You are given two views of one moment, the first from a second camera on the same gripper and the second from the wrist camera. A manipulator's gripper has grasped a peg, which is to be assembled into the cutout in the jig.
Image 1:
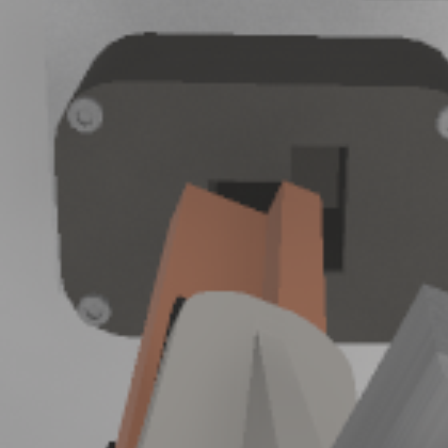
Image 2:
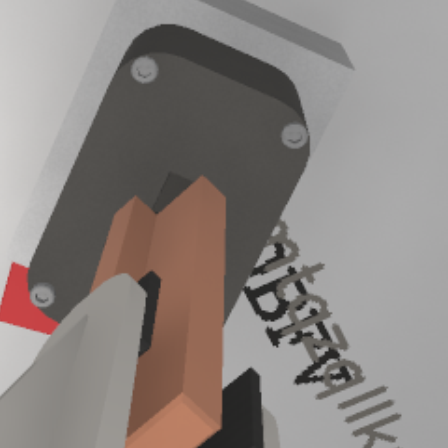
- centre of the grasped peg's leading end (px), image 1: (237, 223)
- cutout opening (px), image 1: (275, 210)
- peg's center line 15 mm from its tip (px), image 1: (232, 266)
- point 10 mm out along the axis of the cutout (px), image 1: (274, 236)
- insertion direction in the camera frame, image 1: [0.00, -0.23, 0.97]
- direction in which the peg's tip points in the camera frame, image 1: [0.00, -0.23, 0.97]
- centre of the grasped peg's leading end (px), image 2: (180, 214)
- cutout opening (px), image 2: (170, 223)
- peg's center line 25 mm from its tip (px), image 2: (172, 272)
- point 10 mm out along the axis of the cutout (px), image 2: (166, 244)
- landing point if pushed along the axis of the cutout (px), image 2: (182, 202)
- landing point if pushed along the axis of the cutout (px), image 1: (239, 207)

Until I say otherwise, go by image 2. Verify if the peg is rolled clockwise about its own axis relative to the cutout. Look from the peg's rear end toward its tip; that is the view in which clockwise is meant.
yes

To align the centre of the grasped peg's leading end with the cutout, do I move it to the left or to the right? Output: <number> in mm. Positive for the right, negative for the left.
-2

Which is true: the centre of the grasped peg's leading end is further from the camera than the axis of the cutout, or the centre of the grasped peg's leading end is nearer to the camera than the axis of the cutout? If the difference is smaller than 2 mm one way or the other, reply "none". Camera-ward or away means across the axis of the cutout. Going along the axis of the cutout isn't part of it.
nearer

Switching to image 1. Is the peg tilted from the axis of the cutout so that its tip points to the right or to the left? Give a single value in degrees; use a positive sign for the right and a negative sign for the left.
0.0
